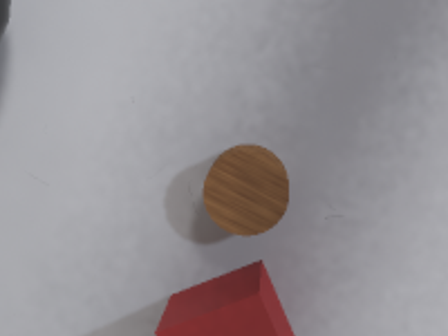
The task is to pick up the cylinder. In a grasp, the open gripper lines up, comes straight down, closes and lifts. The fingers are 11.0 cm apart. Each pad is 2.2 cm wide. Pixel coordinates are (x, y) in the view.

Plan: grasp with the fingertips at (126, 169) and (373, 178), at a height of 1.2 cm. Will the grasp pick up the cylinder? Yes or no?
Yes
